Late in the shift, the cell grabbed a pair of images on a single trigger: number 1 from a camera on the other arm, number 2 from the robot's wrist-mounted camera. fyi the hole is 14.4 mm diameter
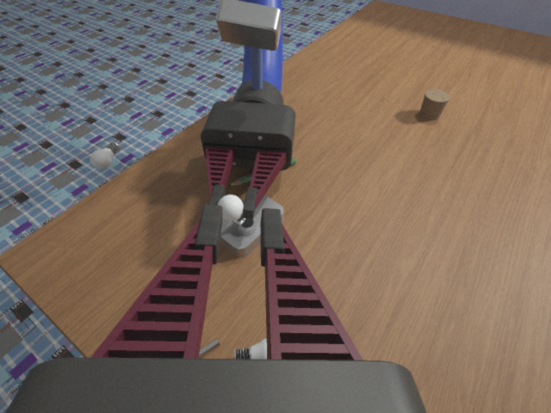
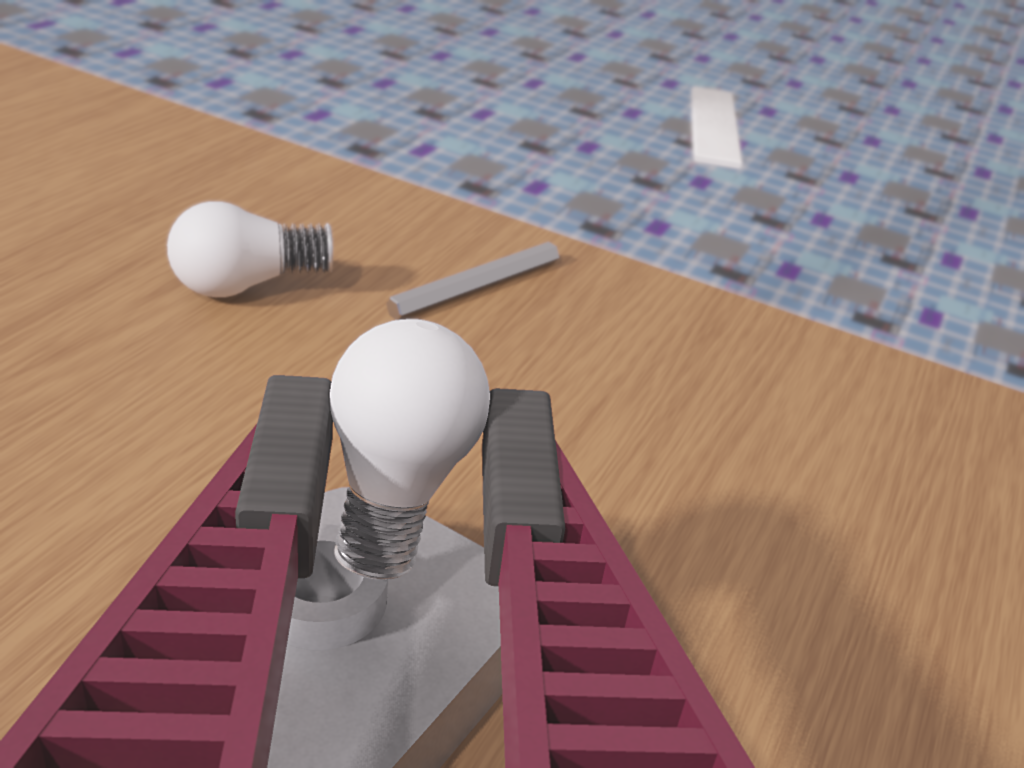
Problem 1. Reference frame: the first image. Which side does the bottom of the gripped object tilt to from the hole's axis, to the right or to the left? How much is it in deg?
right, 12°
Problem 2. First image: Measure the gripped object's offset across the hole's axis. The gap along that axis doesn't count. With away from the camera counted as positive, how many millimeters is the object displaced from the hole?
2.5 mm
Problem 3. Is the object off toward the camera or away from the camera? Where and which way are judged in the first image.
away from the camera
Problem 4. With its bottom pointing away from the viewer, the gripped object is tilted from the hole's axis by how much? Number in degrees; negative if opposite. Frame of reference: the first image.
12
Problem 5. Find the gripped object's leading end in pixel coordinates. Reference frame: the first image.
[238, 219]
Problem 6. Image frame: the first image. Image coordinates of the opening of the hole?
[247, 222]
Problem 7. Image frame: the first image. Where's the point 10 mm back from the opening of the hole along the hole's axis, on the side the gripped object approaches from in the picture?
[246, 216]
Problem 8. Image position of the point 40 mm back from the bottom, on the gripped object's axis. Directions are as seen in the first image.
[227, 203]
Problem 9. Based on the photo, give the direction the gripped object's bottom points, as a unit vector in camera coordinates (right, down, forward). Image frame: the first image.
[0.17, 0.43, 0.88]
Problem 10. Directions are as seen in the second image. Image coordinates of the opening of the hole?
[321, 570]
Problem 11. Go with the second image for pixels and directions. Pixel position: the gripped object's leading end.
[373, 558]
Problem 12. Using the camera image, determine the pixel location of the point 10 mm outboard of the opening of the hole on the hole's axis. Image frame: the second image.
[322, 527]
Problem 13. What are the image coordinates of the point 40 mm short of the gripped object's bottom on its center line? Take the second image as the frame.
[424, 339]
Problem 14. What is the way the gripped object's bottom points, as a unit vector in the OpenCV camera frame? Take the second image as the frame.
[-0.24, 0.91, 0.33]
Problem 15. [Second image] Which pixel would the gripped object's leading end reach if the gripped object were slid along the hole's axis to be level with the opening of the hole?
[372, 573]
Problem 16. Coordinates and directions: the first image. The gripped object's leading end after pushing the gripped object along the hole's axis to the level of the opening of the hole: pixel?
[239, 221]
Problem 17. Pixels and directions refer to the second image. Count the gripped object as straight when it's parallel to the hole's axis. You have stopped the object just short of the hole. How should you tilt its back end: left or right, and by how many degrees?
Left, 9°
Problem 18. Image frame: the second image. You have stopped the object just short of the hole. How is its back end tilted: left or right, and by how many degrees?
Right, 9°
